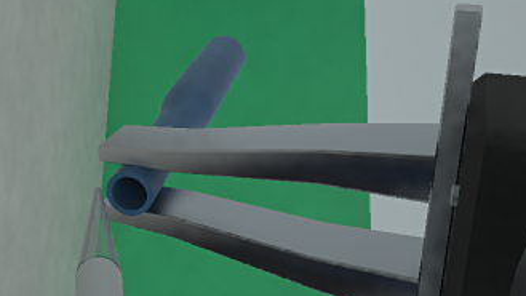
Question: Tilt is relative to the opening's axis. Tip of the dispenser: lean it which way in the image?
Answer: Right
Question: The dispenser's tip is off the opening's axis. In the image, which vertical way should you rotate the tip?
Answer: Up
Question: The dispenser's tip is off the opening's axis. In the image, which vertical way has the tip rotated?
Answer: Down
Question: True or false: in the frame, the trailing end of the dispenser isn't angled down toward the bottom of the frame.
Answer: True
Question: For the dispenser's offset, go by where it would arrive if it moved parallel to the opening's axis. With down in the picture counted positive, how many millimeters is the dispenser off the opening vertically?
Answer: -8.1 mm
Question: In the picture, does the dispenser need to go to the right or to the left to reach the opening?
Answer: It needs to go to the right.
